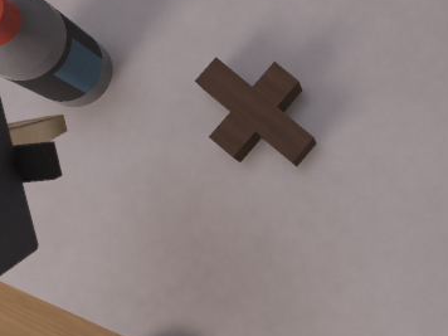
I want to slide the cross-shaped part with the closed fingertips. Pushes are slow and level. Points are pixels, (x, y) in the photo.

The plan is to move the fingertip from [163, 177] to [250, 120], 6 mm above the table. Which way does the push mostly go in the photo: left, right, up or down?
right

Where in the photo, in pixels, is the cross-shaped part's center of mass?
[257, 113]

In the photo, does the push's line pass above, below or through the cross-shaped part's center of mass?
Through it

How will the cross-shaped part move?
It slides along with almost no turn.
